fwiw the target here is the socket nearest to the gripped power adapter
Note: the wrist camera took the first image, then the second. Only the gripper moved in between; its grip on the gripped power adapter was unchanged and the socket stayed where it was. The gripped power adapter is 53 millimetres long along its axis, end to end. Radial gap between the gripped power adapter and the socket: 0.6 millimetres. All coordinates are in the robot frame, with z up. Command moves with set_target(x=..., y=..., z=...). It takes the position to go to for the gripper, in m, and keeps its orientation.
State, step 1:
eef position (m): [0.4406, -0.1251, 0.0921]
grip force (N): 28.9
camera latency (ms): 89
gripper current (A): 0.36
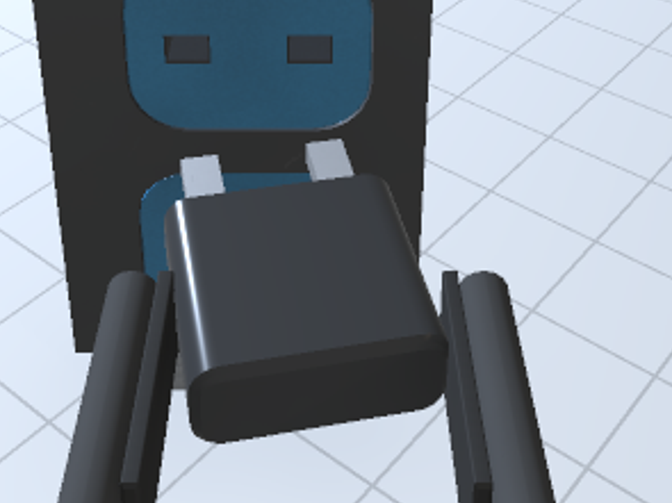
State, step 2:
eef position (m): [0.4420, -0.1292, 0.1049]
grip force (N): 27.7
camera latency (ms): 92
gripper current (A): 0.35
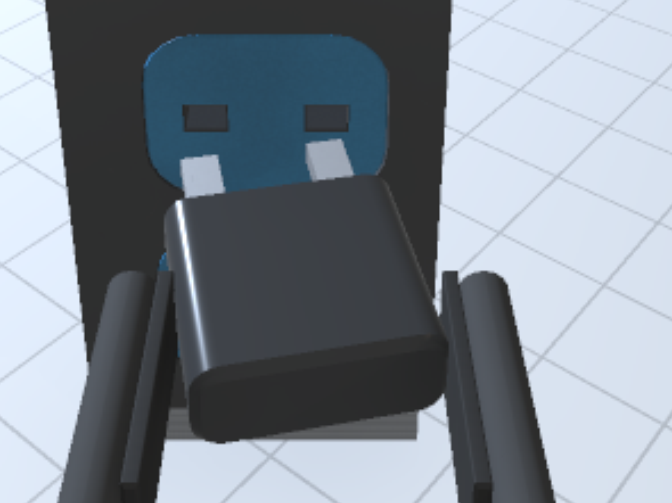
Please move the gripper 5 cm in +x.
set_target(x=0.4920, y=-0.1292, z=0.1049)
